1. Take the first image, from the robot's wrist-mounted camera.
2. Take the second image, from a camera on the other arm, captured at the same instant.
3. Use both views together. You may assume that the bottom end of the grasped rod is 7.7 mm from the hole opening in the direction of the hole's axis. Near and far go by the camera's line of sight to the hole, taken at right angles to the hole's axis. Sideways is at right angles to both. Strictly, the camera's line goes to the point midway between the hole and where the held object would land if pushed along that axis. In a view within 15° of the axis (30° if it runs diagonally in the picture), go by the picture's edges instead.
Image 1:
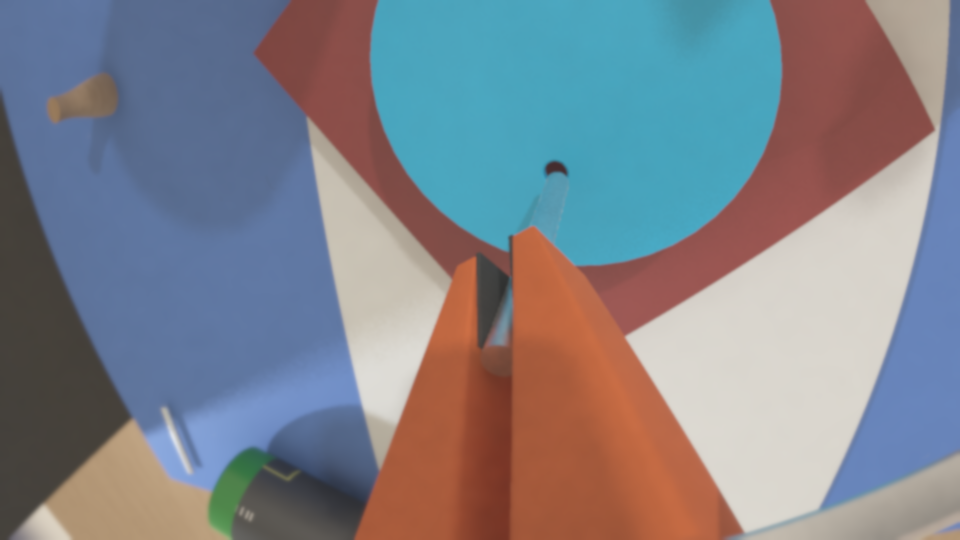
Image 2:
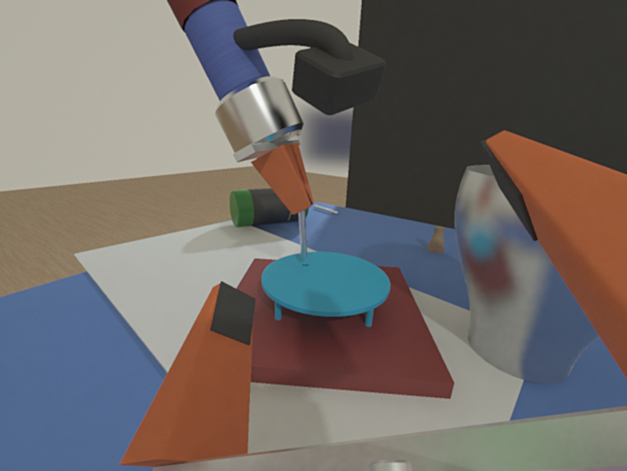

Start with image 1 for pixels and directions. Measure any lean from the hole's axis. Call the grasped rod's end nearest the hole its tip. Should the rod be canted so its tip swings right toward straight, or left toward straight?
Right

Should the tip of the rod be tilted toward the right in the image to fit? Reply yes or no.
yes

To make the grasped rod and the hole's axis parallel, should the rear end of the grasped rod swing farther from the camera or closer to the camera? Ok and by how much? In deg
3 degrees closer

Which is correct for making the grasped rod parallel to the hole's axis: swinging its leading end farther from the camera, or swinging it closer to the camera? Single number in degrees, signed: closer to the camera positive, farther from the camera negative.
-3
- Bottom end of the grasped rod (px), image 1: (557, 183)
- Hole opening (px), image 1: (555, 173)
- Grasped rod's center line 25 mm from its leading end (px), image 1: (543, 227)
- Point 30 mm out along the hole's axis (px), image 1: (533, 212)
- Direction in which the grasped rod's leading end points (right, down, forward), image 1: [0.24, -0.49, 0.84]
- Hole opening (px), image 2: (305, 264)
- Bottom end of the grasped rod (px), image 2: (304, 257)
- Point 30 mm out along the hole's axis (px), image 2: (306, 233)
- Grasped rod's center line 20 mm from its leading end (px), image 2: (303, 236)
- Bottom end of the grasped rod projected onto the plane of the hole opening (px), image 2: (303, 265)
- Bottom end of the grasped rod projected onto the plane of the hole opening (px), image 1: (561, 174)

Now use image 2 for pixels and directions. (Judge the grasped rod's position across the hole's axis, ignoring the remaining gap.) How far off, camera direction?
1 mm too close to the camera.
